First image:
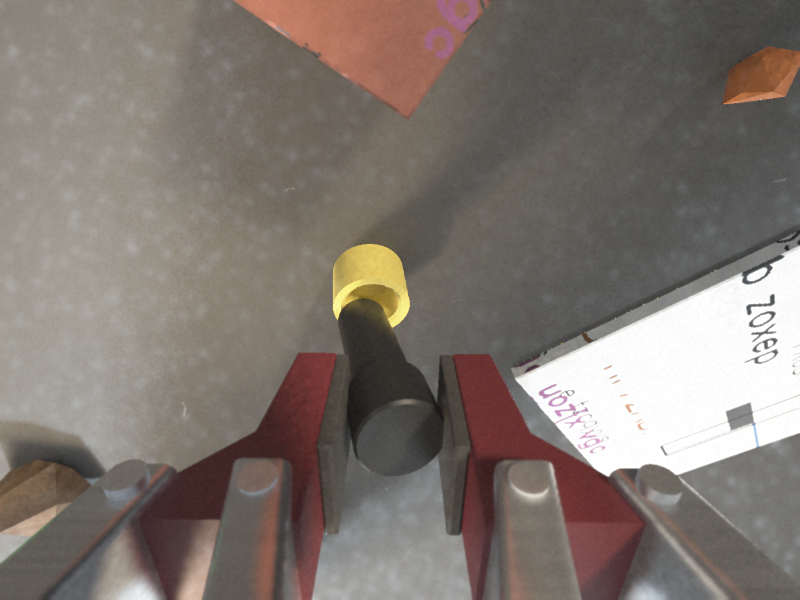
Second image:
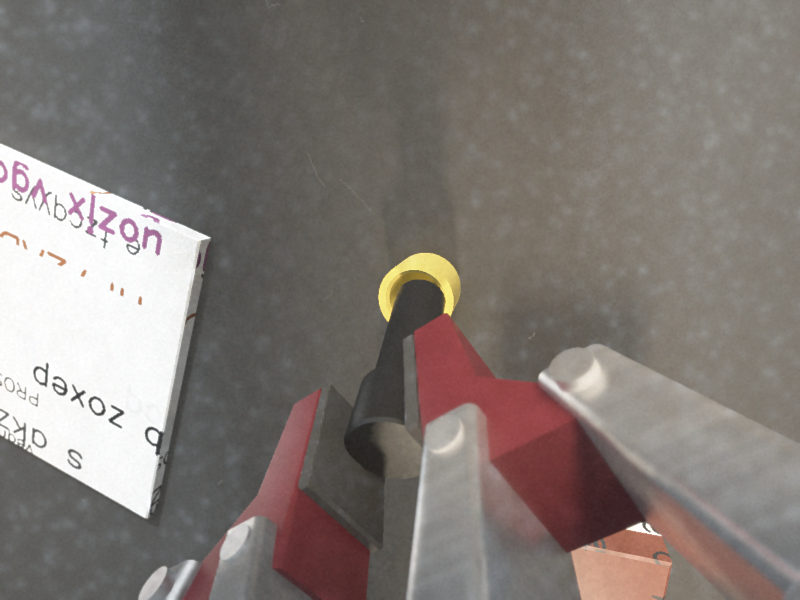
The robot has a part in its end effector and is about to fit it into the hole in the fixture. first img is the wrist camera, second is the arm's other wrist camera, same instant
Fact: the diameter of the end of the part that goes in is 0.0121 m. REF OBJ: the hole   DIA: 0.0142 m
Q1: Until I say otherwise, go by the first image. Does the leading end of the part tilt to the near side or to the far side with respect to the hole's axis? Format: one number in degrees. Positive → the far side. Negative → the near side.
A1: 18.3
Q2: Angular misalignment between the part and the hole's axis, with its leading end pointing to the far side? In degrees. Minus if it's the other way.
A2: 18.3
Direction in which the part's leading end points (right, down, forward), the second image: [0.16, -0.56, 0.82]
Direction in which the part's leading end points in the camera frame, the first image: [-0.22, -0.39, 0.89]
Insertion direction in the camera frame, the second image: [0.27, -0.26, 0.93]
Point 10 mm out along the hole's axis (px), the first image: [374, 335]
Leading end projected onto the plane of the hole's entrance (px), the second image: [424, 294]
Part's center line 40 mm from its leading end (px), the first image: [396, 423]
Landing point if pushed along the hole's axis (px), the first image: [360, 308]
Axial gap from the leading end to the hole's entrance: 3.9 mm
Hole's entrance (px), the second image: [415, 300]
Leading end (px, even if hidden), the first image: [361, 318]
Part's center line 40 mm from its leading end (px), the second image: [394, 430]
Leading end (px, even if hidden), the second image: [420, 298]
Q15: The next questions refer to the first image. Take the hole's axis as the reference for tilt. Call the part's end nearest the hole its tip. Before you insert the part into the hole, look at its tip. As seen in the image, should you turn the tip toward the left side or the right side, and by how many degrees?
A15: The right side, 6.6 degrees
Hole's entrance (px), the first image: [371, 307]
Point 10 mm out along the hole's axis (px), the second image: [405, 311]
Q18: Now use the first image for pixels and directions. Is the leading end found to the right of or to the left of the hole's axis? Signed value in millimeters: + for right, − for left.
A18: -2.9
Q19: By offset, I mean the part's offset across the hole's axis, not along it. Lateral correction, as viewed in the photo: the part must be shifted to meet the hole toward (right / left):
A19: Right
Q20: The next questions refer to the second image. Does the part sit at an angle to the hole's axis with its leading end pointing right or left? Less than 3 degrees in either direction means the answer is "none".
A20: Left
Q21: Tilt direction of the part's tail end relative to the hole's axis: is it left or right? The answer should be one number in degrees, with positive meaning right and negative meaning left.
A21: 5.3
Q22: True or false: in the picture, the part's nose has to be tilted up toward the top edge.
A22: False
